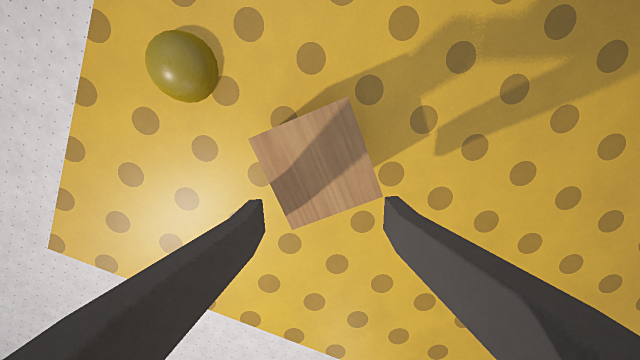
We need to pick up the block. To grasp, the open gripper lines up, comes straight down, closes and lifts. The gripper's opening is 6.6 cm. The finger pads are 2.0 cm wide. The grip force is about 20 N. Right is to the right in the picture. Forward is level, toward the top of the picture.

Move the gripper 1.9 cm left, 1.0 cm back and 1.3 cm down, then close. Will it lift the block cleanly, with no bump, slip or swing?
No
